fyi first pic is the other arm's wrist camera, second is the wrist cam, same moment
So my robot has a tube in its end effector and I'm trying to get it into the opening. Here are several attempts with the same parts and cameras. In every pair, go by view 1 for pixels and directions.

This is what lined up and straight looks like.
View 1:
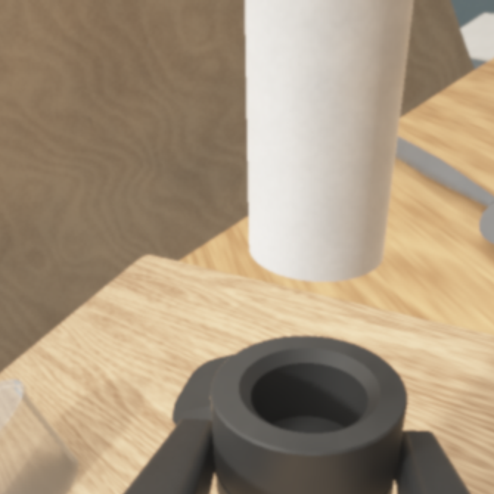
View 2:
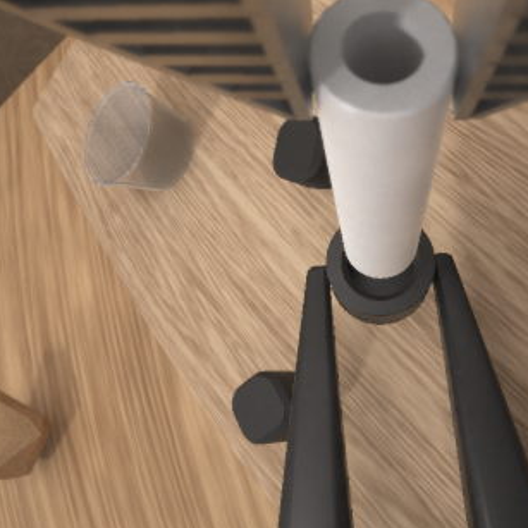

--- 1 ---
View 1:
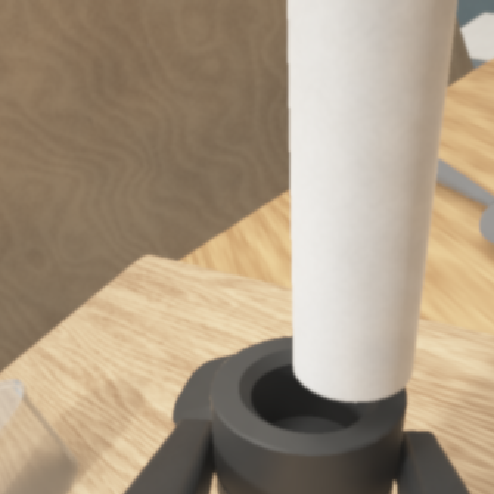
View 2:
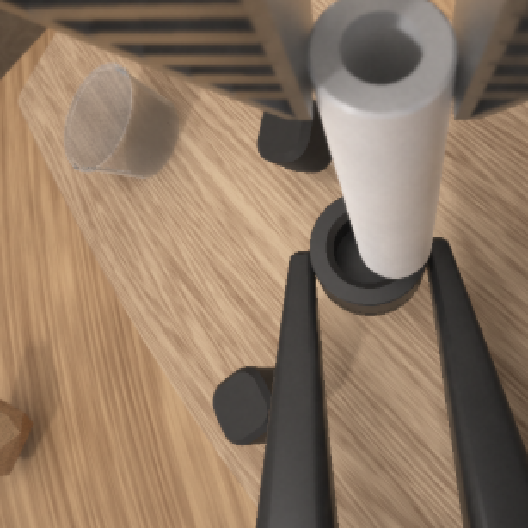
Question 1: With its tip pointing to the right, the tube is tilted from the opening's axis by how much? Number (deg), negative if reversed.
2

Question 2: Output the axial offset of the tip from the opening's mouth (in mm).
6.2 mm

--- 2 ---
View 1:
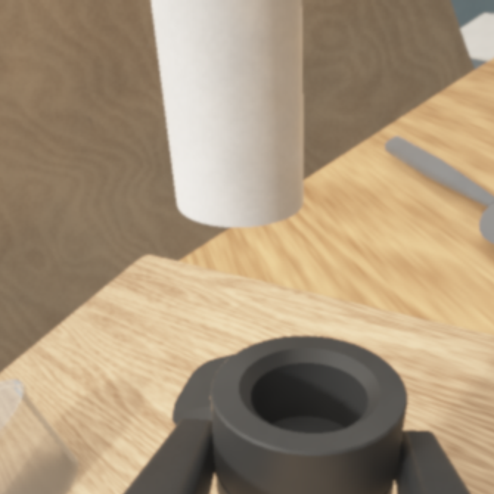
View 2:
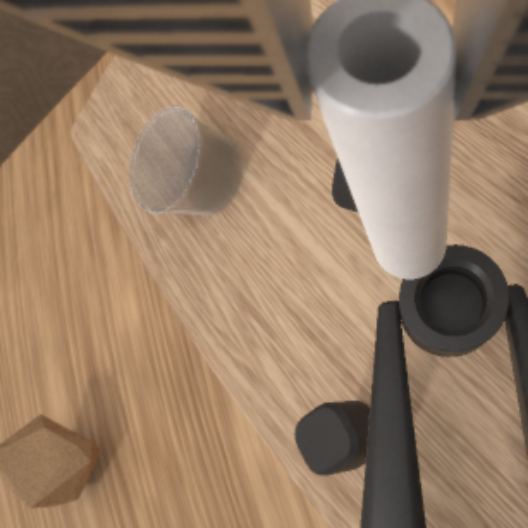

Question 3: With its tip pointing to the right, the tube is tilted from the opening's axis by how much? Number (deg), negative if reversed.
2

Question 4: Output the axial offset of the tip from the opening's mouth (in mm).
27.8 mm

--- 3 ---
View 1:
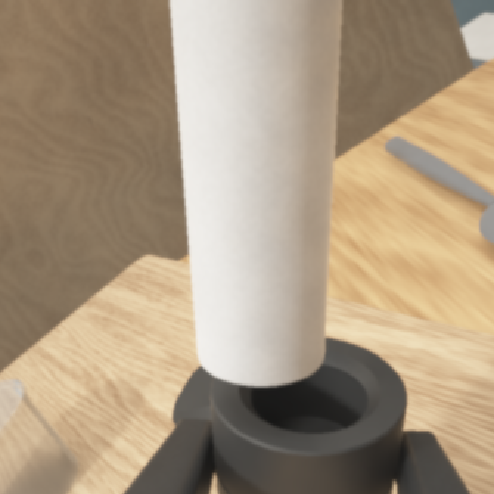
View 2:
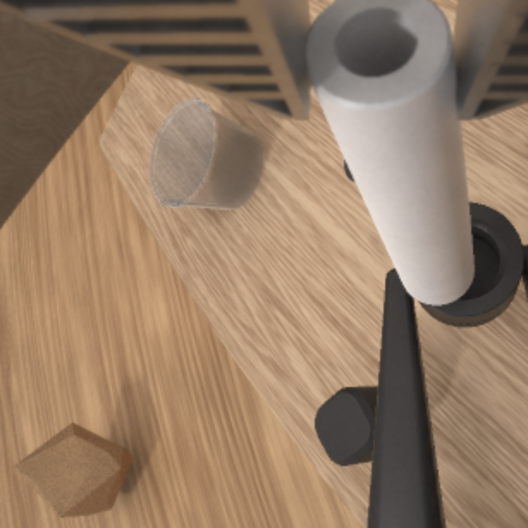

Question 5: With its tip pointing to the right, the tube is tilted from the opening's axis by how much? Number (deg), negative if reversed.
1

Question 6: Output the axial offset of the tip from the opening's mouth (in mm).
10.0 mm

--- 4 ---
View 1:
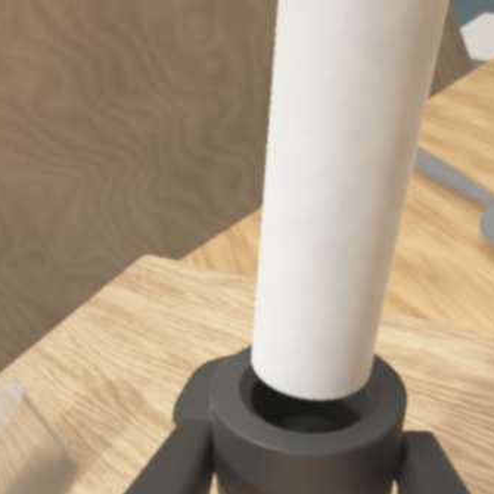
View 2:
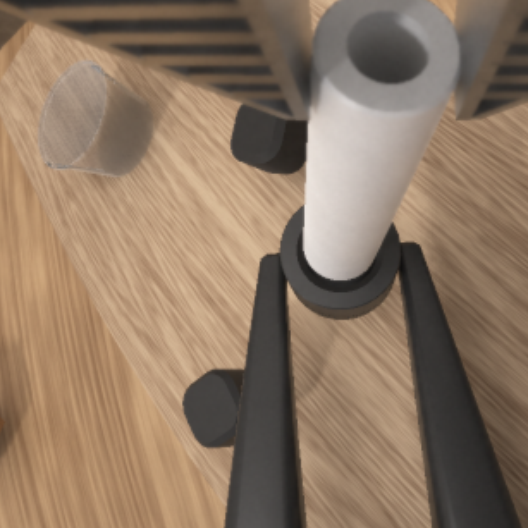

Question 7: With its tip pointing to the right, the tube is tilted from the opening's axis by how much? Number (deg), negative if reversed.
-4

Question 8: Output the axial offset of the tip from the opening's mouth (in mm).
5.3 mm

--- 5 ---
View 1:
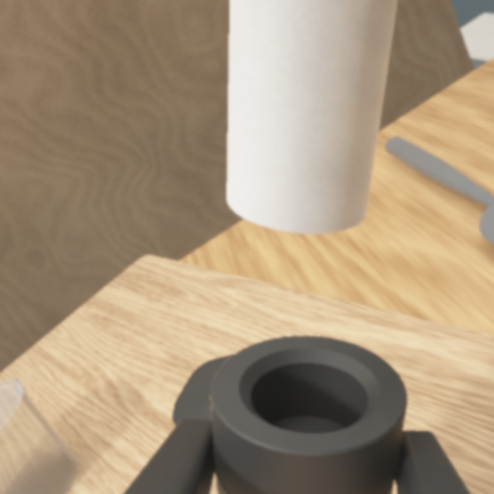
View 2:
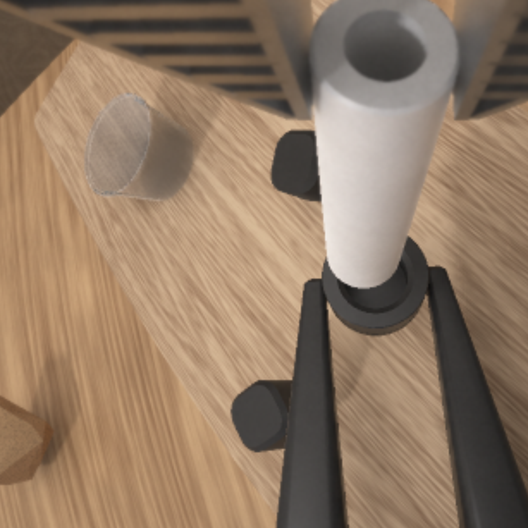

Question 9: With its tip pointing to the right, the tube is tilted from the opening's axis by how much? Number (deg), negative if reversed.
-3

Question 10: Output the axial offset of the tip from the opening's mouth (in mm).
33.1 mm
